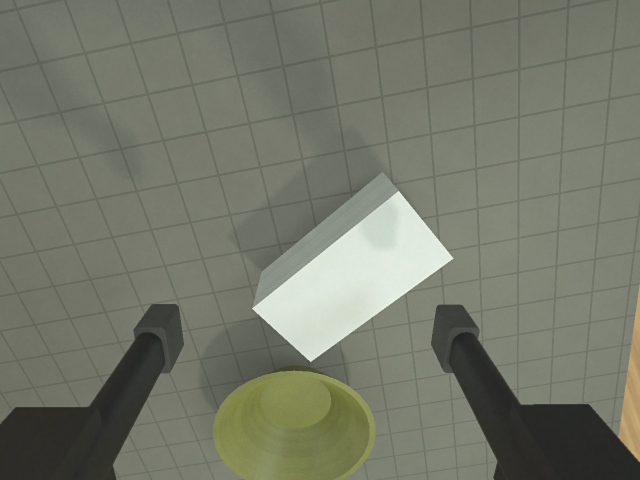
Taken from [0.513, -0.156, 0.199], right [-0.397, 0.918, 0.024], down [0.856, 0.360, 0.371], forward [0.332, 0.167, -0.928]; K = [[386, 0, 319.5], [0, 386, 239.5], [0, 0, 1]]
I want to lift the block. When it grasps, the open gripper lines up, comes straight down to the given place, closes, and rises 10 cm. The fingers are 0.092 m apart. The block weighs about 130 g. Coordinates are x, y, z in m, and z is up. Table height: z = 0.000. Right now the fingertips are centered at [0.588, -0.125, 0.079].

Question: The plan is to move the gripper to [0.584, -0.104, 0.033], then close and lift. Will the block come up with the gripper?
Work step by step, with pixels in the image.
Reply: Open fingertips: [257, 277] and [448, 277]
Their height above the table: 0.033 m
Way in: clear.
The fingers overlap it by 0.006 m from their tips.
Width at the pads: 0.079 m
Once gripped, the pads press on it about 15° from head-on.
Weight: about 130 g
Center of mass: [347, 265], 0.001 m horizontally from the middle of where it's gripped
The pads can hold that.
Answer: Yes
